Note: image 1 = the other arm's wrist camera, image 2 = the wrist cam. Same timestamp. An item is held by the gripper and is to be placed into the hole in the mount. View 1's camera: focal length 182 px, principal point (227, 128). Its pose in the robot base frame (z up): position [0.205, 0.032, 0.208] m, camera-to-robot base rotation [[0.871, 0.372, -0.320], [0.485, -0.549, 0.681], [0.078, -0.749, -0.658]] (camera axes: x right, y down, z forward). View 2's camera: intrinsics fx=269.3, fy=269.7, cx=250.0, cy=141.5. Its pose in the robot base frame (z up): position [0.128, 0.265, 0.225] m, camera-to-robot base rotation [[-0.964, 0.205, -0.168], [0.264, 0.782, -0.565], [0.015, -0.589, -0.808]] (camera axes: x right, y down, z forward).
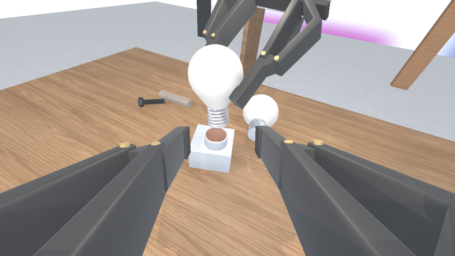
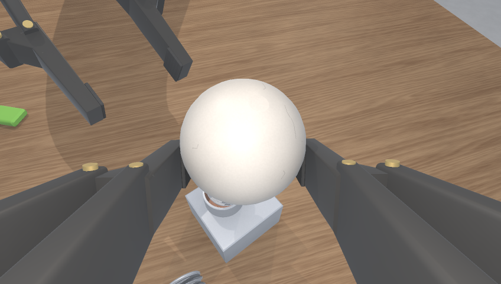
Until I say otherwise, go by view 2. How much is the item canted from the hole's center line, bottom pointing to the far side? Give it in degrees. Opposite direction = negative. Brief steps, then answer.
Bottom at (224, 188)
50 mm back along its center line: (239, 152)
If it were straight, that would be at (218, 144)
The difference has a component of 9.0 px to the near side
At about 1.6 px/mm, that's 9.0 / 1.6 = 5.6 mm
Its top leans asin(5.6 / 50) = 6° that way, so its bottom points to the far side
So: 6
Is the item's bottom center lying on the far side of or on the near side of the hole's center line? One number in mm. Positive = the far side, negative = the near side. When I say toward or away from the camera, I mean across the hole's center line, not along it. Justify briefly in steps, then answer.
View 2: bottom at (224, 188), hole at (223, 189)
View 1: bottom at (218, 123), hole at (216, 134)
Let g be the gap along the axis, d the offset away from view 2's camera, and s the offset to the right in view 2
s ≈ 1.3 mm
In view 2 it looks 0.9 mm out along the axis: 0.45 g + 0.9 d - 0.01 s = 0.9
In view 1 it looks 13.6 mm out along the axis: 0.73 g - 0.57 d + 0.39 s = 13.6
Solving: g = 13.5 mm, d = -5.7 mm
So: -5.7
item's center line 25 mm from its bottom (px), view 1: (217, 104)
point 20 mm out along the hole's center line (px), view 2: (221, 176)
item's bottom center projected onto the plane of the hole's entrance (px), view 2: (225, 196)
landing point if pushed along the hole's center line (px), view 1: (218, 131)
